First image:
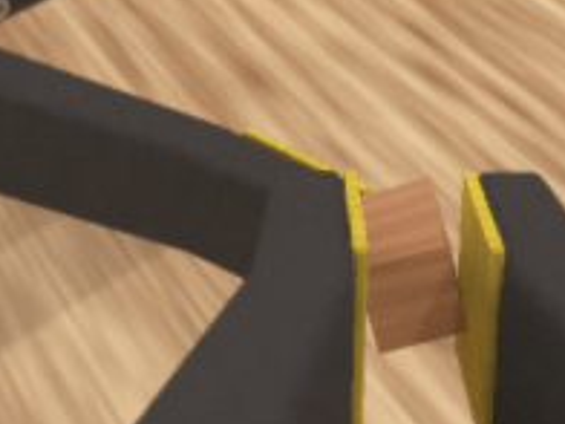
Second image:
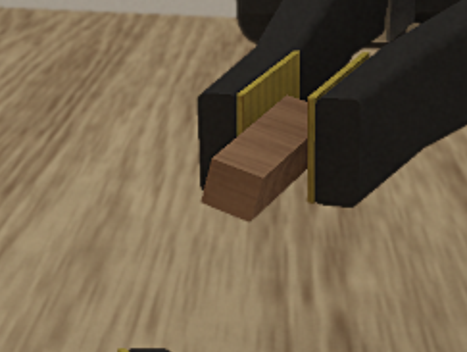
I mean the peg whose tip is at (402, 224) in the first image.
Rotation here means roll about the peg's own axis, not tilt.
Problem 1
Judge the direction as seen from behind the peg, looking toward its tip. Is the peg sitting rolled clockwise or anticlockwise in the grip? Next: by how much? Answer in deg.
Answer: 17 deg anticlockwise

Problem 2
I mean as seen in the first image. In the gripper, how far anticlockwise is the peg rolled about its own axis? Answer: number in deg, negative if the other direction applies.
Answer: +17

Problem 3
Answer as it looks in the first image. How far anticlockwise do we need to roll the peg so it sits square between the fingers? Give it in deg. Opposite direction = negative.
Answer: -17
